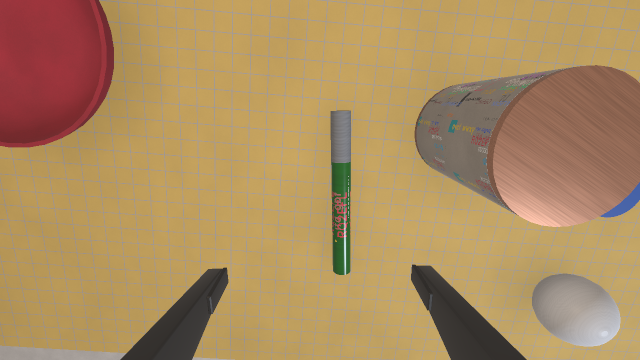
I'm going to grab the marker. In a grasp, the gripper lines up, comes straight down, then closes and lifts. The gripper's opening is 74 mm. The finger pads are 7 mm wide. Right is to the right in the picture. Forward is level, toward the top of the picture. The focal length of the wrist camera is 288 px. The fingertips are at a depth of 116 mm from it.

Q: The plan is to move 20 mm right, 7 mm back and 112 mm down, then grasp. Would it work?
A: No

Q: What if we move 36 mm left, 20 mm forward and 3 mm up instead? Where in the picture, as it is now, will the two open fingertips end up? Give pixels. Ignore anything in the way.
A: (126, 232) and (323, 229)

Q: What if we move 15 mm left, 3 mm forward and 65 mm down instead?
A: (235, 210) and (354, 209)

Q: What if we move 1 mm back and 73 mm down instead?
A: (261, 211) and (375, 209)

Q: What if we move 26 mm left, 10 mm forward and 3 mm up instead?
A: (155, 255) and (348, 252)

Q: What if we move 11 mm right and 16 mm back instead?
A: (258, 308) and (435, 305)

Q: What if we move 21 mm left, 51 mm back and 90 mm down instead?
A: (241, 267) and (340, 265)

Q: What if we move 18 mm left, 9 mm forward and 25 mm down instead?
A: (203, 229) and (358, 227)
